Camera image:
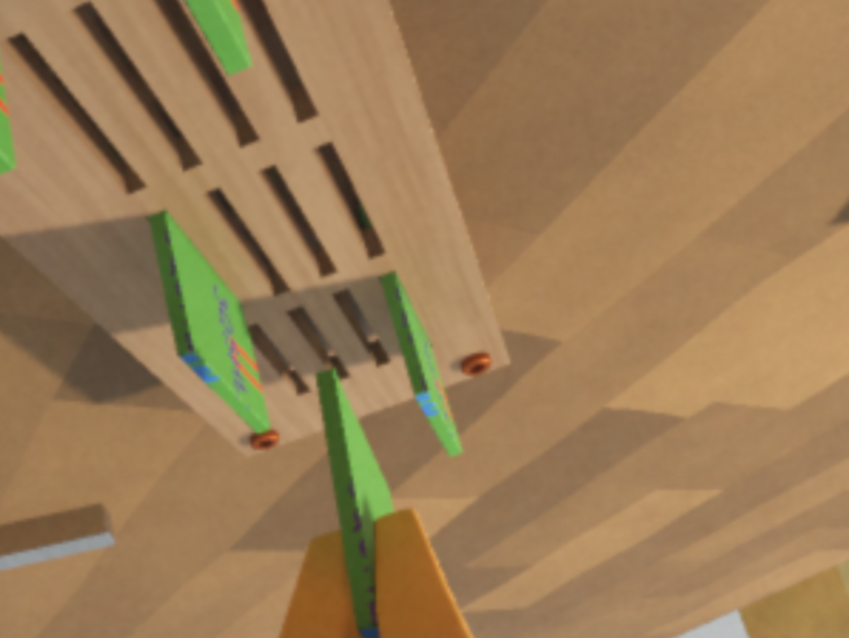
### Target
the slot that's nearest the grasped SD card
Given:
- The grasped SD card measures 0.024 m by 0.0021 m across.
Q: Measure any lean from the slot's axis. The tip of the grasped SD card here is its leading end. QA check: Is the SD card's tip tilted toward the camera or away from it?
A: The tip is tilted 15° away from the camera.

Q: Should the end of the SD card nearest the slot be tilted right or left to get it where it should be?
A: left

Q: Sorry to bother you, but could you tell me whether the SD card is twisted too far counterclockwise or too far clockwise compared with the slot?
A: Clockwise
